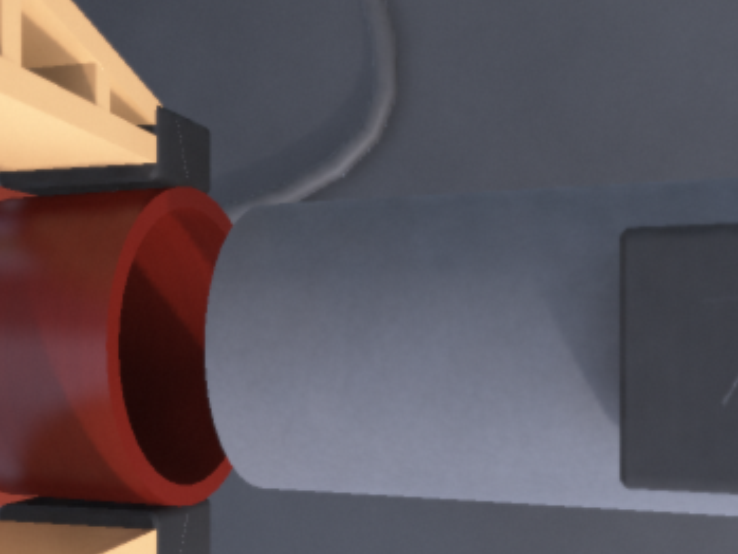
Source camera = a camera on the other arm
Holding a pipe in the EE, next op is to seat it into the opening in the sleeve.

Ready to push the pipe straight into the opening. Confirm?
Yes. It's lined up and straight, so slide it straight in.

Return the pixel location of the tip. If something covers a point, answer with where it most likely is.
(270, 346)

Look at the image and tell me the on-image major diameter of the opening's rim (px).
278

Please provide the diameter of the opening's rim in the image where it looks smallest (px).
132

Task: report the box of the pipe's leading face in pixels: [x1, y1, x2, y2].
[205, 204, 323, 487]

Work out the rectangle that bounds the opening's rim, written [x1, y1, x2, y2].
[119, 207, 251, 485]

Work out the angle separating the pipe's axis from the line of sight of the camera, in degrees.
65.4

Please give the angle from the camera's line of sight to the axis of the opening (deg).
61.5

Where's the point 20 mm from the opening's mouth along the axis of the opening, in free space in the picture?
(364, 346)

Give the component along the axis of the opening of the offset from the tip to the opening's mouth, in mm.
9

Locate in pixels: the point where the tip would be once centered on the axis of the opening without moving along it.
(270, 346)

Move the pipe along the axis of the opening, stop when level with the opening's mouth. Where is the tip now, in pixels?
(192, 346)
